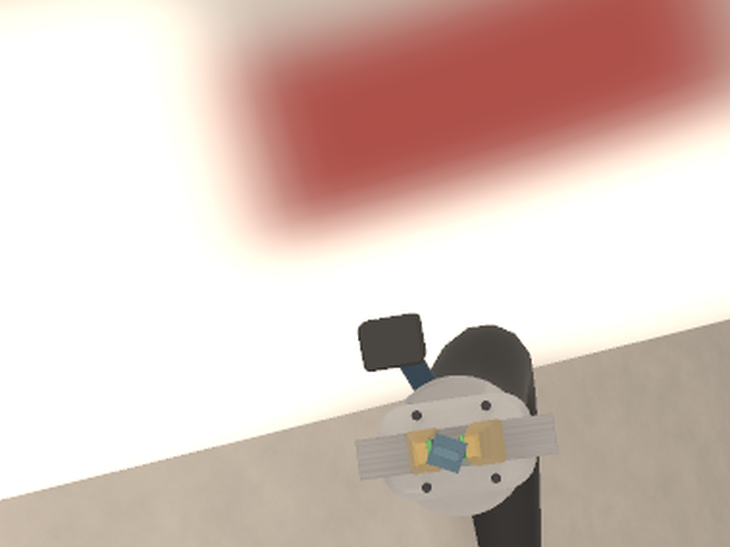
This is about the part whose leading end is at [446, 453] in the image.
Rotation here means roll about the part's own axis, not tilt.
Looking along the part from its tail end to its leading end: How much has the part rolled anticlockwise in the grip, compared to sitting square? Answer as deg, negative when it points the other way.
26
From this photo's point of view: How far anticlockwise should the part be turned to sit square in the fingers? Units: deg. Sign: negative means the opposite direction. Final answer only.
26
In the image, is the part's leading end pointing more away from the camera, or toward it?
toward
